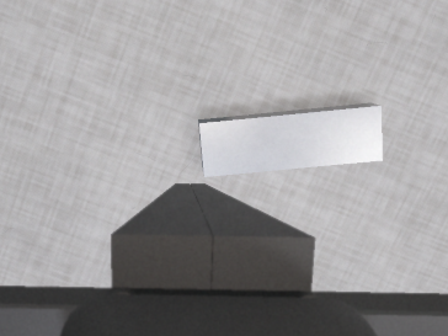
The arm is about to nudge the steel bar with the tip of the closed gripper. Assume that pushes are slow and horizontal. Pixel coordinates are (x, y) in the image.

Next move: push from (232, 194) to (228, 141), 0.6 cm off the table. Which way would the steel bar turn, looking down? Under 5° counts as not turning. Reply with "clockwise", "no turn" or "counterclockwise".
clockwise
